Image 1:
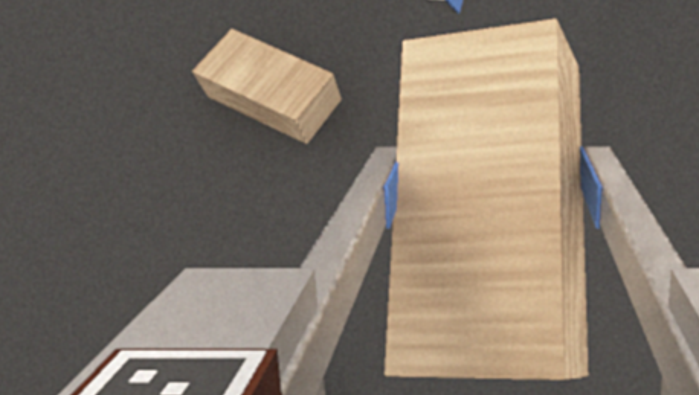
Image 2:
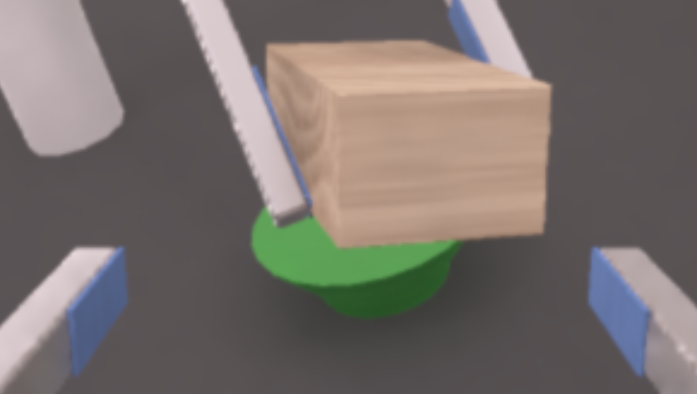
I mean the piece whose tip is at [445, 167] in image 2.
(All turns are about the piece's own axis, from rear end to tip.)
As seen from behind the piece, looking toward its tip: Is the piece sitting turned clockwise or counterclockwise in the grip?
Counterclockwise

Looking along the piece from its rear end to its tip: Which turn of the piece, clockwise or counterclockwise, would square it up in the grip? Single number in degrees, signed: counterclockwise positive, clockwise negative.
-18

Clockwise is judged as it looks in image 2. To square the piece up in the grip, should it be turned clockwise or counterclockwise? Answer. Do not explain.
Counterclockwise
